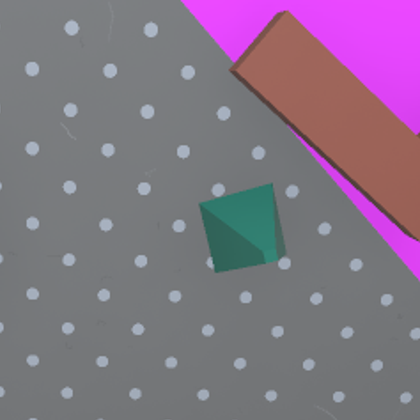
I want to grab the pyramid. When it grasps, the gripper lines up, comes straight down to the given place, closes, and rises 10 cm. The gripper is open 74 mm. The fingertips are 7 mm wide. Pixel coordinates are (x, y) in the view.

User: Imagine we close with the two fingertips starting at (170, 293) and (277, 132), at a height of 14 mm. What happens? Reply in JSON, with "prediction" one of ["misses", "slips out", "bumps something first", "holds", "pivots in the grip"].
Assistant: {"prediction": "slips out"}
